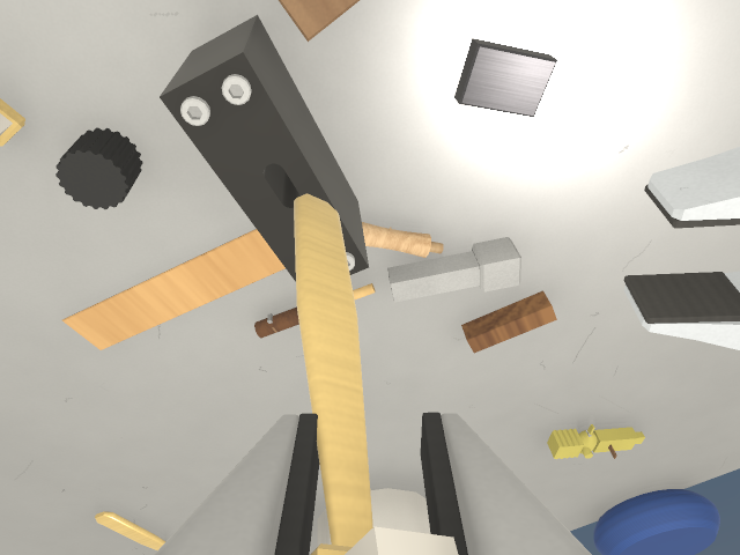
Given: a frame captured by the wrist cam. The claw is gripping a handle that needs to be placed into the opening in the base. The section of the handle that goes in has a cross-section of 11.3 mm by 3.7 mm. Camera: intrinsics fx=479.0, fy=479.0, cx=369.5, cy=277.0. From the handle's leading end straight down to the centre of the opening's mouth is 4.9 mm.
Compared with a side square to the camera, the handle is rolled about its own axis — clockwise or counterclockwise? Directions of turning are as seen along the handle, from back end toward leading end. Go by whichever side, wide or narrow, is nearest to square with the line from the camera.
clockwise

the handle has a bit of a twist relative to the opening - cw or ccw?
ccw

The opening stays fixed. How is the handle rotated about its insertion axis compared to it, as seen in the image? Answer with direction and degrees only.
counterclockwise 35 degrees

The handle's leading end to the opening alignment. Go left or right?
left

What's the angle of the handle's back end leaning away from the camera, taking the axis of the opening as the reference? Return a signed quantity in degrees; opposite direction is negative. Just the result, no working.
-2

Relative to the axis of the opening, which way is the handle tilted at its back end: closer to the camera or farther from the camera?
closer

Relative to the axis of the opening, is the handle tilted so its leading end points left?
yes

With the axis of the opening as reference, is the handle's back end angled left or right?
right
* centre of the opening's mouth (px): [282, 186]
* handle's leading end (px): [315, 201]

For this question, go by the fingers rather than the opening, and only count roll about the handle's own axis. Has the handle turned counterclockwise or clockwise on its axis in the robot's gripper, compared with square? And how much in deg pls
31 degrees clockwise
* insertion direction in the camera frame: [-0.10, -0.63, 0.77]

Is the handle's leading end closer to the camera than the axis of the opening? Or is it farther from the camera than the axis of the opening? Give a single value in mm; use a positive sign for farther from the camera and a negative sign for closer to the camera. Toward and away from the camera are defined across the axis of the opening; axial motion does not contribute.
+0.9
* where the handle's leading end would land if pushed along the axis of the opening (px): [315, 191]
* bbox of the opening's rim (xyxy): [263, 164, 300, 207]
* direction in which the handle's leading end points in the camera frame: [-0.14, -0.61, 0.78]
